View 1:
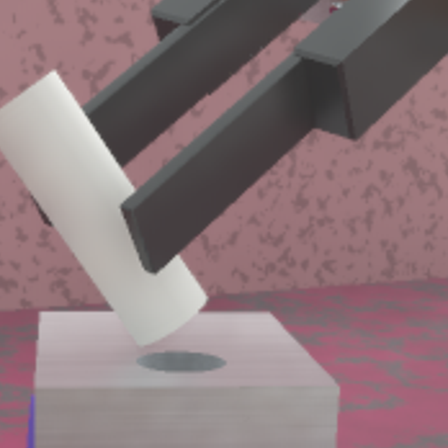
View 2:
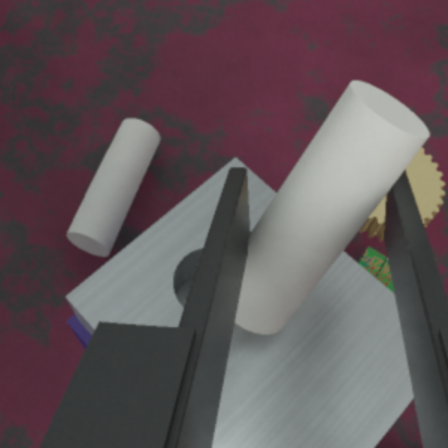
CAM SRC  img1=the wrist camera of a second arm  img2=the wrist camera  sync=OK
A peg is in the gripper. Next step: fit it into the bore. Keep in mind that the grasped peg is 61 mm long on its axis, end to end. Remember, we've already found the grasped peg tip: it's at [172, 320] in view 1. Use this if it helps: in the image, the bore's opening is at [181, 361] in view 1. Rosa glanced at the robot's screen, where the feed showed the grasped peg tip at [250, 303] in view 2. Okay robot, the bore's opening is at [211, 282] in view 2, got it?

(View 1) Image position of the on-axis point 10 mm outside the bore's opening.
[182, 318]
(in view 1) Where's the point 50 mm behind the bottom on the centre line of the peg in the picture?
[47, 139]
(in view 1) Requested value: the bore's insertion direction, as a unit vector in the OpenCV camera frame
[-0.02, 0.95, 0.31]
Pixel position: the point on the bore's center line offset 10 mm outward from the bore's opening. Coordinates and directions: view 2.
[213, 269]
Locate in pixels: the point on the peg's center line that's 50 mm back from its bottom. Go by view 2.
[361, 149]
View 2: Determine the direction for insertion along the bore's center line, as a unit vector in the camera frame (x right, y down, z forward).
[-0.20, 0.60, 0.78]
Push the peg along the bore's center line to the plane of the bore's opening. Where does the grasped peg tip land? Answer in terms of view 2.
[248, 311]
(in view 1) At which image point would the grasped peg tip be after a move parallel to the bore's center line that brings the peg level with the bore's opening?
[171, 349]
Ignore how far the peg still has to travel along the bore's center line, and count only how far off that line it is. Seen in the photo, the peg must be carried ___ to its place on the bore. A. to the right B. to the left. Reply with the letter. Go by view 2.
B
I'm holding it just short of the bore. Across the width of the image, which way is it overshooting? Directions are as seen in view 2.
To the right.
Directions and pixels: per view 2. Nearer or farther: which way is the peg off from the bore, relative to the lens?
Nearer
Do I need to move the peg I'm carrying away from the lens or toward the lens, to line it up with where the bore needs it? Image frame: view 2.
I need to move it away from the lens.
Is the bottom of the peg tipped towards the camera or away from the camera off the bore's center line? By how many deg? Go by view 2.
towards, 31°
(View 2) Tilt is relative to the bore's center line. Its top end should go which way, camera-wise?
Toward the camera.
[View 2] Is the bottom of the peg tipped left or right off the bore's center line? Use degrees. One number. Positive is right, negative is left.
-17
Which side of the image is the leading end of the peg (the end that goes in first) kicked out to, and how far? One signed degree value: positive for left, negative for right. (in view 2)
17°
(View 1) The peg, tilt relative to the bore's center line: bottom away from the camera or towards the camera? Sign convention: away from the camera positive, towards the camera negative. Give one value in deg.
5
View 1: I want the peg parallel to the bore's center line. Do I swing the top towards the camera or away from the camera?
away
